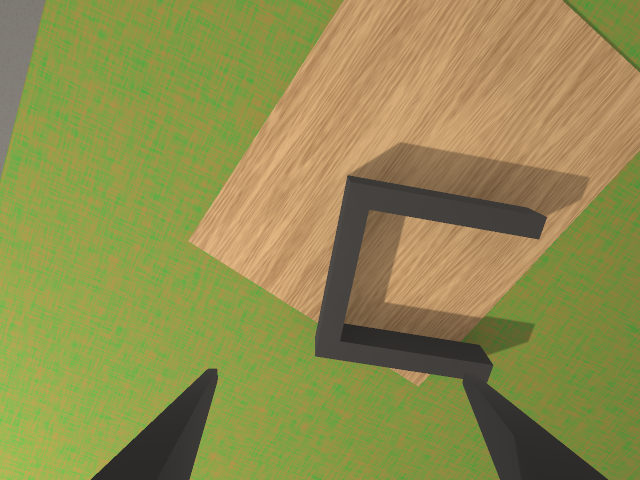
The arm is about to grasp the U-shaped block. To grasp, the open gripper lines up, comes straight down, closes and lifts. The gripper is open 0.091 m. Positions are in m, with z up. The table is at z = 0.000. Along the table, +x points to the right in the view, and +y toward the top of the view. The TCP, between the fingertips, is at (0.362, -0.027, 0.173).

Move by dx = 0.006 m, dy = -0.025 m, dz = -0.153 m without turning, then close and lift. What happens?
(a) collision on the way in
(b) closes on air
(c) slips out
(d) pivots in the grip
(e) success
e
